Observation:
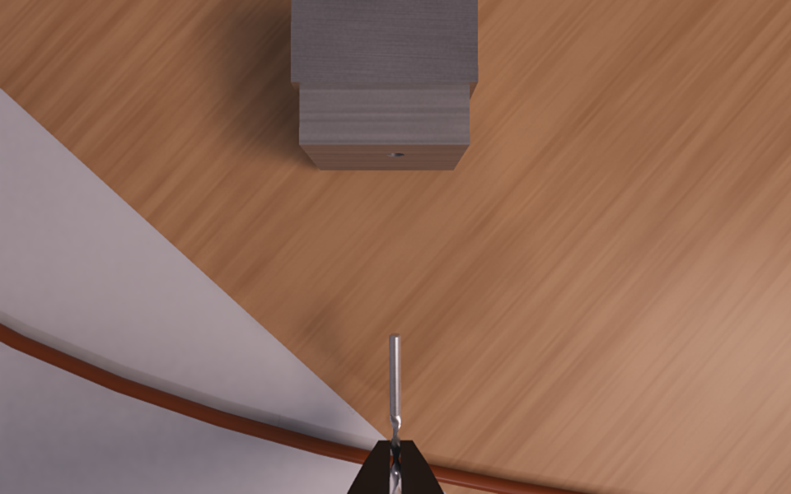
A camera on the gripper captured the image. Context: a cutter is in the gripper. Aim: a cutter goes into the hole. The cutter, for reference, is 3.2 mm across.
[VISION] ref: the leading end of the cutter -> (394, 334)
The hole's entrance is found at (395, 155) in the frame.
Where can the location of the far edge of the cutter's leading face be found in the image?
(394, 332)
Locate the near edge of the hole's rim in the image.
(395, 153)
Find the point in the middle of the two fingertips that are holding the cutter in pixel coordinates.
(395, 450)
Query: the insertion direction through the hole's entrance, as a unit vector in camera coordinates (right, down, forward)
[0.00, -1.00, 0.03]
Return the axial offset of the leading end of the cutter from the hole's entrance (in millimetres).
48.8
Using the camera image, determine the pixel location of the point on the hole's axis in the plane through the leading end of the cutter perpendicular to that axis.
(395, 332)
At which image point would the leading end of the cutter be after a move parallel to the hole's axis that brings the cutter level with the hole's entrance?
(394, 151)
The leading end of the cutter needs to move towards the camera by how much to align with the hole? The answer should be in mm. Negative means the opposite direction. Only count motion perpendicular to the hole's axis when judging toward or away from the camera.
-3.8
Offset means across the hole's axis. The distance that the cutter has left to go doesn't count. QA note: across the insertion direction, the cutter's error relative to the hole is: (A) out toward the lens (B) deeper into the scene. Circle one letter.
A
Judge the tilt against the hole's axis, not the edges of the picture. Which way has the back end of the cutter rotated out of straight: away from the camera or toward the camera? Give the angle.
Away from the camera, 10°
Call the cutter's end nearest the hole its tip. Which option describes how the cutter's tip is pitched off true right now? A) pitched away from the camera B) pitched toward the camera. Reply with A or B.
B
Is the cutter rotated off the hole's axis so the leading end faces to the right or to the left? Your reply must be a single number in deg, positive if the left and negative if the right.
0
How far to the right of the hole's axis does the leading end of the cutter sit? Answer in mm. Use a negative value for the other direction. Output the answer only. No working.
-0.2
